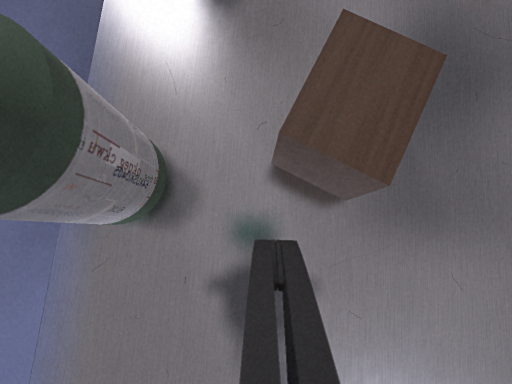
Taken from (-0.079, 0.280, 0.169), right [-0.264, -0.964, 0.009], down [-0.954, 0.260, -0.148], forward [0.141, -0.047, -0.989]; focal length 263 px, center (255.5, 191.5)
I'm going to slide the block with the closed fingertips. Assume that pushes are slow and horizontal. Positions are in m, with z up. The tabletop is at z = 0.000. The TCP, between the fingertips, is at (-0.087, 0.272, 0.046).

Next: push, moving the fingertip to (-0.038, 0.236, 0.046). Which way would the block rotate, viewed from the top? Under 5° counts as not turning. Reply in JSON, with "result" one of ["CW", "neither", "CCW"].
{"result": "CW"}

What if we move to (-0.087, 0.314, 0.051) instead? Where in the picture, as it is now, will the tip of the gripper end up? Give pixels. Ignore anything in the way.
(183, 269)

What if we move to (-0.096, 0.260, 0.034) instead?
(301, 253)
